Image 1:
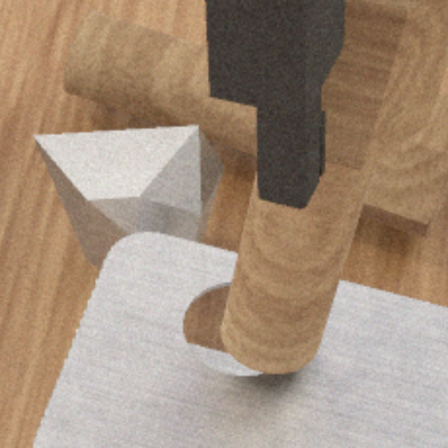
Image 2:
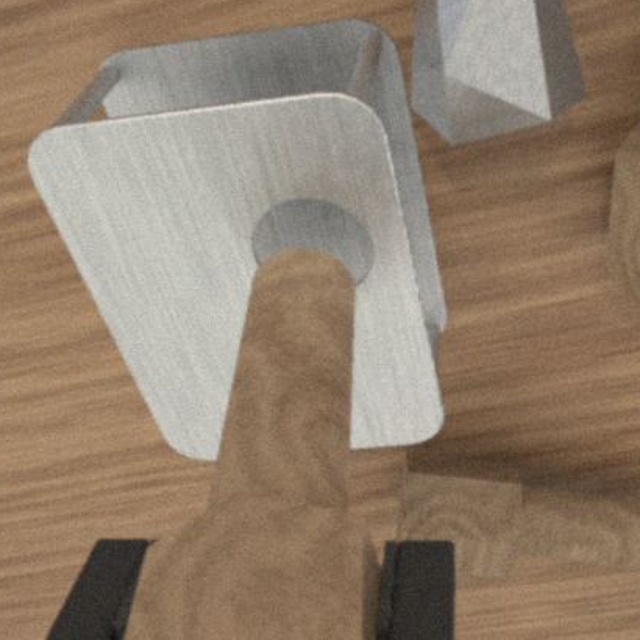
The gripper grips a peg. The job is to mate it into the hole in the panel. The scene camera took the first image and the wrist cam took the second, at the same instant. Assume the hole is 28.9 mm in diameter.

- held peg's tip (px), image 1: (270, 335)
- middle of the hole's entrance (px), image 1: (240, 327)
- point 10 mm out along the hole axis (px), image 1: (245, 303)
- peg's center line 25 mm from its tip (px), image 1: (289, 264)
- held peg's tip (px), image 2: (303, 290)
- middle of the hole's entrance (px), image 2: (313, 250)
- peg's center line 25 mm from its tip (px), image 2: (295, 362)
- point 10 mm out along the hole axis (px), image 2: (306, 276)
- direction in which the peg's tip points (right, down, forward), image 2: [-0.07, -0.59, 0.80]
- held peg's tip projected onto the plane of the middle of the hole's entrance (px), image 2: (307, 277)
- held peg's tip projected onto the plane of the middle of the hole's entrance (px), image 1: (267, 346)
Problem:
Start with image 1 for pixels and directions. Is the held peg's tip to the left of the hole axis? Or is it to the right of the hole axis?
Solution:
right
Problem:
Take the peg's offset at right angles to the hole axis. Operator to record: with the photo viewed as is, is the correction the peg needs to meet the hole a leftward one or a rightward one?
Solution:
Leftward
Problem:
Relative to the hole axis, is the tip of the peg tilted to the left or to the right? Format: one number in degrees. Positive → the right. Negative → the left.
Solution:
-1
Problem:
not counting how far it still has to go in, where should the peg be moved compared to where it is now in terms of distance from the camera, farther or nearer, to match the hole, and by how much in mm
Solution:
farther, 4.1 mm
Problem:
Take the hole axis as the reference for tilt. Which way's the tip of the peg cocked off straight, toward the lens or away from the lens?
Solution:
Toward
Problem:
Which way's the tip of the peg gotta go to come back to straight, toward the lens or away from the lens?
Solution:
Away
